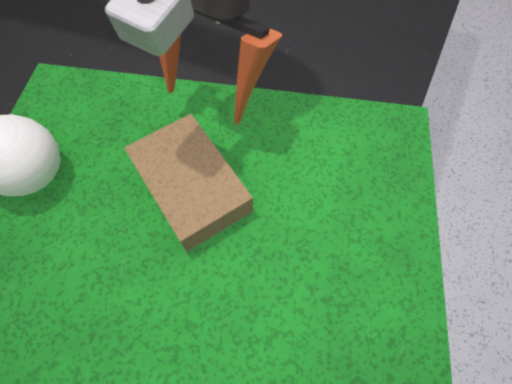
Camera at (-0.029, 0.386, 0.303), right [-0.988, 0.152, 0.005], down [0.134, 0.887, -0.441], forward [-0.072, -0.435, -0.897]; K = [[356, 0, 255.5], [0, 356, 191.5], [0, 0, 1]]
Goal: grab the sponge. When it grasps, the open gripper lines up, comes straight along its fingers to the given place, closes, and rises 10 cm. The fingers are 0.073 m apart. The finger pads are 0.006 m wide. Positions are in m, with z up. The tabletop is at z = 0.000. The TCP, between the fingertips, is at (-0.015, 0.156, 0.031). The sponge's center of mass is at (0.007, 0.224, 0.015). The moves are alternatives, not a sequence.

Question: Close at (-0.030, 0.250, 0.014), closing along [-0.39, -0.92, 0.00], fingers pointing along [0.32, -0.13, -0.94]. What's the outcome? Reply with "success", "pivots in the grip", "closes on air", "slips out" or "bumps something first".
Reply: slips out

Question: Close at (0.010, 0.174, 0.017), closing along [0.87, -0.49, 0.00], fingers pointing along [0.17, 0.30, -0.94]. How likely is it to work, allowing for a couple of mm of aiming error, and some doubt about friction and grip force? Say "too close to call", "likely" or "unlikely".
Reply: unlikely

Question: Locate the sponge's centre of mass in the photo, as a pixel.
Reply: (188, 179)

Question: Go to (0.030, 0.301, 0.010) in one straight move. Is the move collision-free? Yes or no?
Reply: No
